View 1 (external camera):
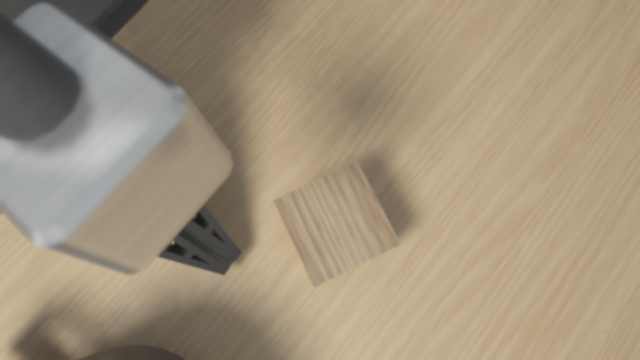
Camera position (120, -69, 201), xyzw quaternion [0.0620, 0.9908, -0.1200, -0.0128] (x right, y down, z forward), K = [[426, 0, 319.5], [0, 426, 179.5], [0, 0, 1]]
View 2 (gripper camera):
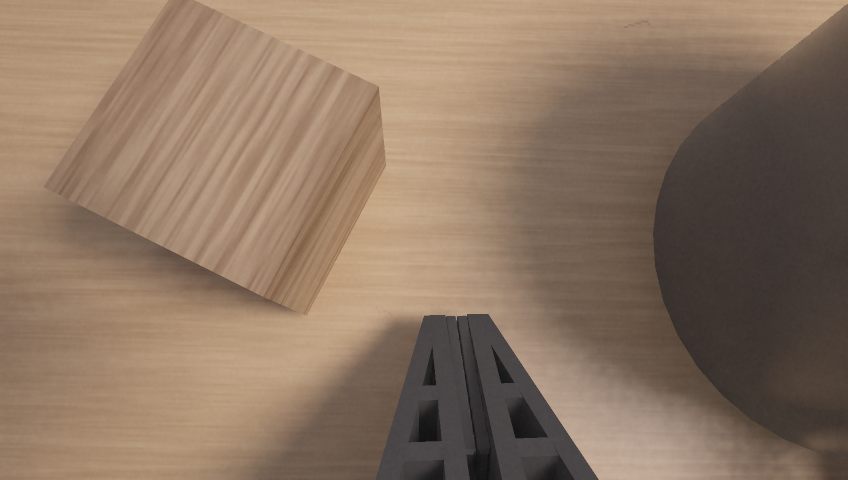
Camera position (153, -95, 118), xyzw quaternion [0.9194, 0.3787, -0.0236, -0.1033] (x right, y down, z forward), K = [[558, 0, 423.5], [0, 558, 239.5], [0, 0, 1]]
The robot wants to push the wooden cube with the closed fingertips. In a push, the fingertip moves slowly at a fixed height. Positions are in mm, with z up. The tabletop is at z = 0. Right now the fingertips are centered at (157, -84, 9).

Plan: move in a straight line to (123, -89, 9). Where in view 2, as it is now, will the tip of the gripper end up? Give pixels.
(312, 228)

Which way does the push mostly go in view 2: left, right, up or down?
left

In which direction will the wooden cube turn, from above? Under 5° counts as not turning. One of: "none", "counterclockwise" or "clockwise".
none

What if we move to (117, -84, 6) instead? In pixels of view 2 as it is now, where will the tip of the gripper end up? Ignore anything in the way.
(315, 196)

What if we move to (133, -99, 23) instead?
(296, 291)

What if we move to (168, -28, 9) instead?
(678, 175)
